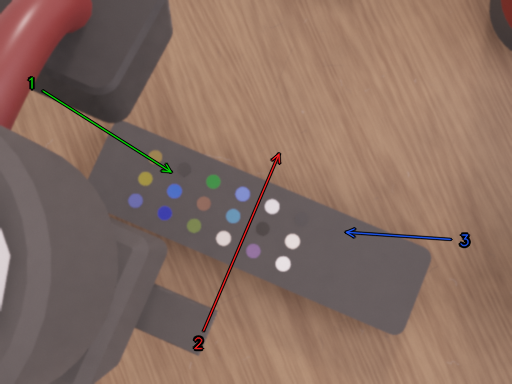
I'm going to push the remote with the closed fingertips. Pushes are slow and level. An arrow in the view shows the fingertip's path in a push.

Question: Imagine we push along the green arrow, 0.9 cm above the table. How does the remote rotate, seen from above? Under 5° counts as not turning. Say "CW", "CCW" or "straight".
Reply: straight
